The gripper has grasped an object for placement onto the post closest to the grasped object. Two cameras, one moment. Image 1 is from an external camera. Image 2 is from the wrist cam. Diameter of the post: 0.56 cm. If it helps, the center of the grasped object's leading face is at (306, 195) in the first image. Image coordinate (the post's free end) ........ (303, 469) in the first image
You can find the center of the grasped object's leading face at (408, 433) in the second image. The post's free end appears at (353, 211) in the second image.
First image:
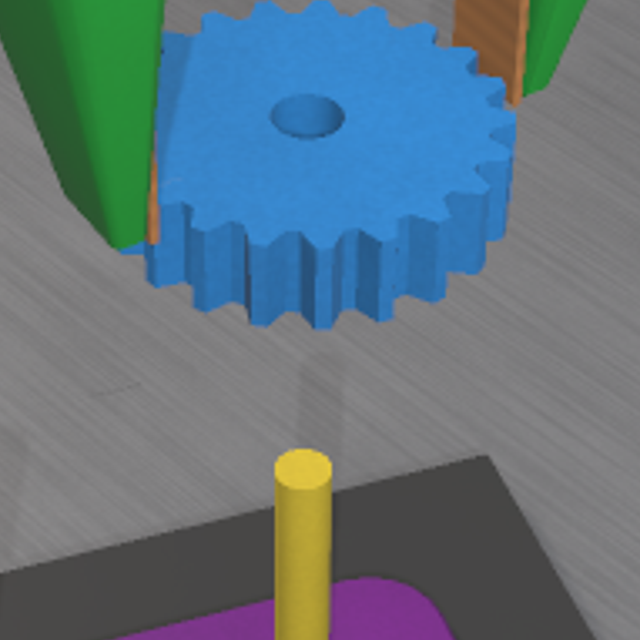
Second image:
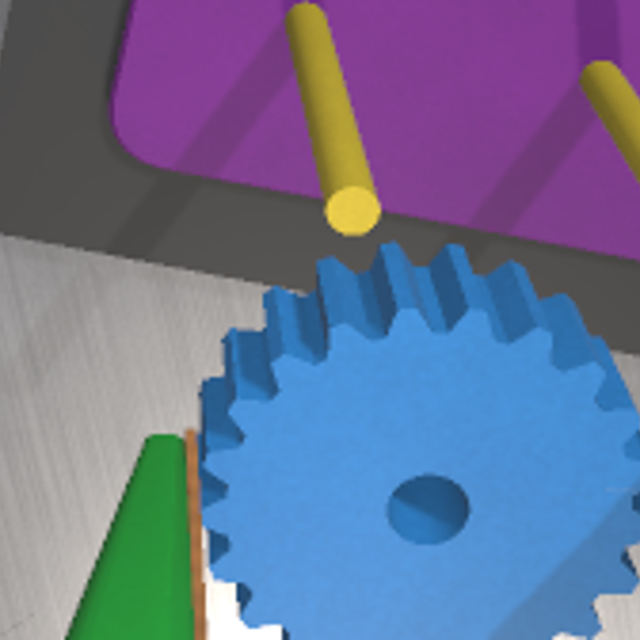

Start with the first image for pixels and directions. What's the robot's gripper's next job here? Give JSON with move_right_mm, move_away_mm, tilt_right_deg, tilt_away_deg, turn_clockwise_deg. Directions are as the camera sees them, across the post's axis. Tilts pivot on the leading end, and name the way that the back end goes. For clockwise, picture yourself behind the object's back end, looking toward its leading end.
{"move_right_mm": 0.0, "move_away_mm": 0.0, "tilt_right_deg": 0, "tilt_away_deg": 0, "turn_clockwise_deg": 0}
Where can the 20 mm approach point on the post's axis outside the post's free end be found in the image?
(304, 311)
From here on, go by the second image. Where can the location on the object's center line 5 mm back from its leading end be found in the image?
(419, 476)
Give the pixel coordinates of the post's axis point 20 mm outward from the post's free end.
(383, 331)
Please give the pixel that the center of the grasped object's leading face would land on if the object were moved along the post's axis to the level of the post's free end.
(352, 211)
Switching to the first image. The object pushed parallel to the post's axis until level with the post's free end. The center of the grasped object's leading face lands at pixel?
(303, 469)
